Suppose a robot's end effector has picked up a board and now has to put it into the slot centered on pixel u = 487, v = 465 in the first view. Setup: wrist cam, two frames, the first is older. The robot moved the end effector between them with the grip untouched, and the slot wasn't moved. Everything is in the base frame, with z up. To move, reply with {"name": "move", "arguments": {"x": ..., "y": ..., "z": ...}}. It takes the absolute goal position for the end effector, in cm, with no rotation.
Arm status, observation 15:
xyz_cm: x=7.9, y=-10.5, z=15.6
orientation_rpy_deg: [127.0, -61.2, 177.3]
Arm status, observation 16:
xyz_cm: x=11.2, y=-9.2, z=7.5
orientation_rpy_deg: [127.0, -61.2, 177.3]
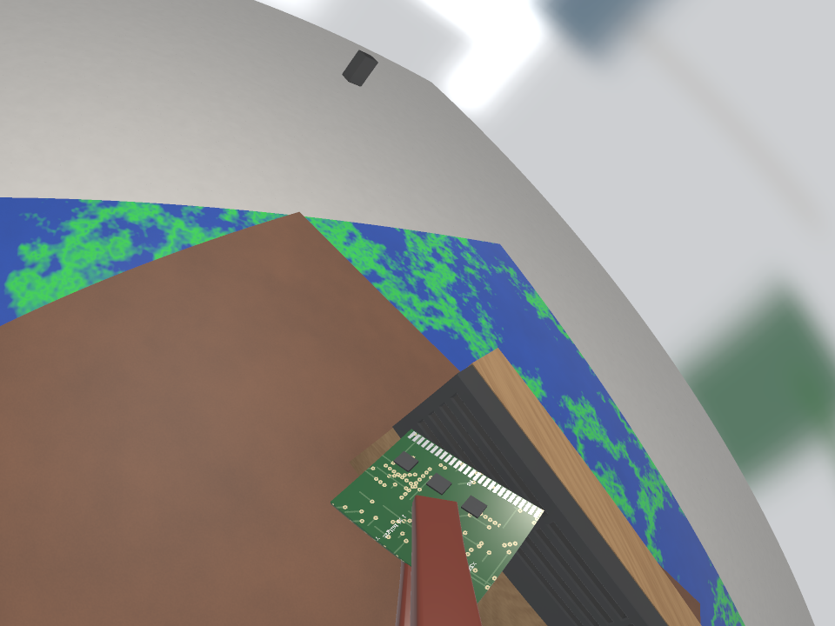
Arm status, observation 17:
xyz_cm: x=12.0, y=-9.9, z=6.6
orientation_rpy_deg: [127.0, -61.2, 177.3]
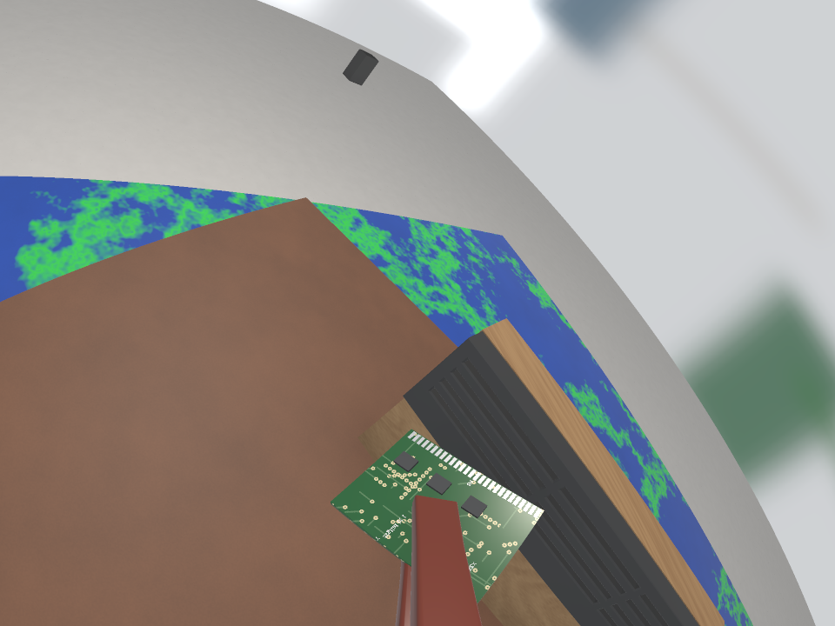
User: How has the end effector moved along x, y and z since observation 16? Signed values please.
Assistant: x=0.8, y=-0.7, z=-0.9
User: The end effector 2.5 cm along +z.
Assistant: {"name": "move", "arguments": {"x": 12.0, "y": -9.9, "z": 9.1}}
